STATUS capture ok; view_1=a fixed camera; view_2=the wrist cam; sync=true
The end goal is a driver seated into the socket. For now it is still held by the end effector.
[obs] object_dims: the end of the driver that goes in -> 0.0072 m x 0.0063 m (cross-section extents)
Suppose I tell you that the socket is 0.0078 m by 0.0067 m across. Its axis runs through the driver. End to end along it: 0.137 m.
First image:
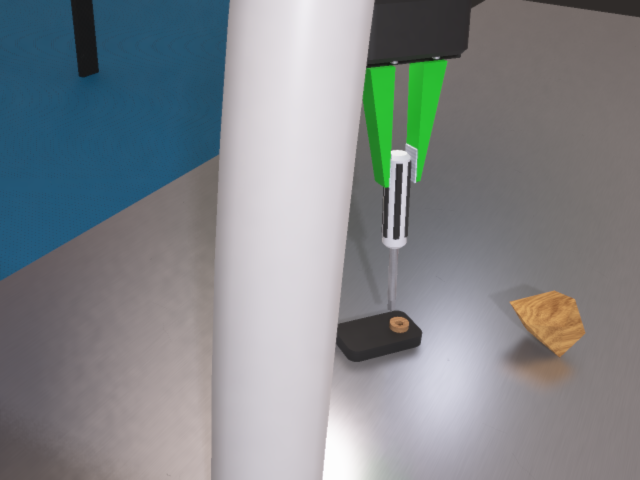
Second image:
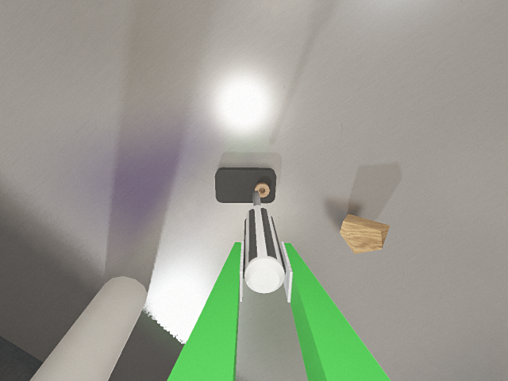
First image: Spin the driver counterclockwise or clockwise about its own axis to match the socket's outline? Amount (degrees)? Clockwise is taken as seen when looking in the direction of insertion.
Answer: Hard to tell from this view: probably between 12° clockwise and 26° counterclockwise. A closer look or another angle would help.

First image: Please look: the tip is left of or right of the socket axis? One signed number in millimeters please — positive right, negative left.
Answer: -8

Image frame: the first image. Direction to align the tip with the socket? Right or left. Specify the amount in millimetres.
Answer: Right, 8 mm

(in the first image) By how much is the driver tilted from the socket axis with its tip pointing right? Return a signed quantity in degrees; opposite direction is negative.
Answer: 4

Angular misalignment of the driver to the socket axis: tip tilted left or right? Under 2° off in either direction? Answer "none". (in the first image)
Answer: Right

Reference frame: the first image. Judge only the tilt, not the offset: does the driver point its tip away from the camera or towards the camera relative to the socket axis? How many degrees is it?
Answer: Towards, 3°

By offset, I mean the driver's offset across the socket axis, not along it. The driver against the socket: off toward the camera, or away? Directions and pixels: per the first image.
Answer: toward the camera

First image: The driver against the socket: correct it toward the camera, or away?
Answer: away
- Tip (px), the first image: [391, 309]
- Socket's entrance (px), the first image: [399, 322]
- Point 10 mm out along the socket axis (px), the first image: [400, 312]
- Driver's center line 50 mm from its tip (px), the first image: [393, 255]
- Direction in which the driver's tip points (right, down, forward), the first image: [0.00, 0.90, 0.43]
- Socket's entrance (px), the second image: [262, 190]
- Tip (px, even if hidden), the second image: [255, 193]
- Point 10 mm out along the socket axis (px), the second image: [263, 194]
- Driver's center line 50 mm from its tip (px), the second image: [257, 210]
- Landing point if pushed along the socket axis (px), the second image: [255, 188]
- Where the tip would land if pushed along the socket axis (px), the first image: [389, 322]
